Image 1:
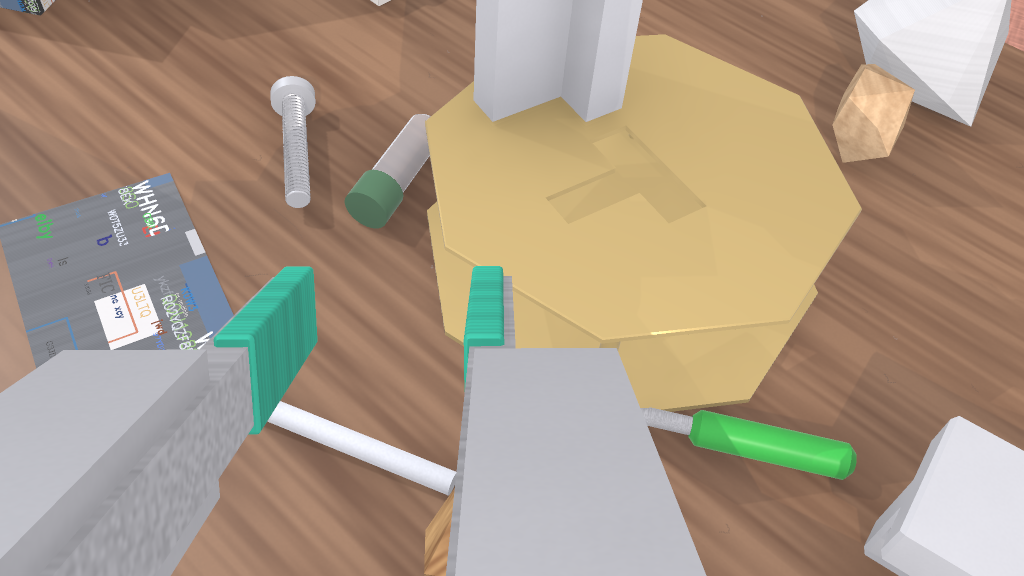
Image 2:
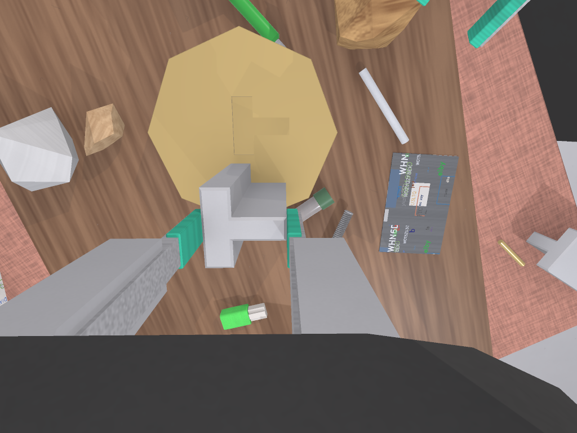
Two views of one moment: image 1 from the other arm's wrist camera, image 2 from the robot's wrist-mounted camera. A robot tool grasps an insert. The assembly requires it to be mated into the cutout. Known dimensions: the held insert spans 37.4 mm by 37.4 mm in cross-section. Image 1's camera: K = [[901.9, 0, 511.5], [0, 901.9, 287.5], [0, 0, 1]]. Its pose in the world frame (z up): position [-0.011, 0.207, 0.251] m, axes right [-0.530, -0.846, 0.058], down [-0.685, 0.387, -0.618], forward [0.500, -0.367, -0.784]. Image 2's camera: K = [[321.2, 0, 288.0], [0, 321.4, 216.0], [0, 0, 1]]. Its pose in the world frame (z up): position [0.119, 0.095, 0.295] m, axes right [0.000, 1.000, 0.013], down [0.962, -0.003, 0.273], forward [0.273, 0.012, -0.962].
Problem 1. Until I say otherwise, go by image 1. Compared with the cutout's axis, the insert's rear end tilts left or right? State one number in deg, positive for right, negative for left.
-0.2
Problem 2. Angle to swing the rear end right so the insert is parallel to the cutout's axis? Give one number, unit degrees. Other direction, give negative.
0.2
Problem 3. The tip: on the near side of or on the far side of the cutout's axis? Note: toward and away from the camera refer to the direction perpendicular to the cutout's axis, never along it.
Far side
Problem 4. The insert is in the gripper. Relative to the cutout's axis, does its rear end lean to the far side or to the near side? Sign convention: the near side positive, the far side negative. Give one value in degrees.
-0.3
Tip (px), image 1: (535, 94)
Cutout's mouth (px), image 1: (612, 186)
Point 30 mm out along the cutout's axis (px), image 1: (629, 103)
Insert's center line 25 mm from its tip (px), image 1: (542, 24)
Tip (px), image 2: (259, 190)
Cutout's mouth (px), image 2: (261, 126)
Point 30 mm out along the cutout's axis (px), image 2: (257, 126)
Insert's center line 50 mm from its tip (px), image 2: (252, 208)
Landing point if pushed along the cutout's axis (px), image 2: (259, 189)
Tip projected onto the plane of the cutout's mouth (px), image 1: (535, 95)
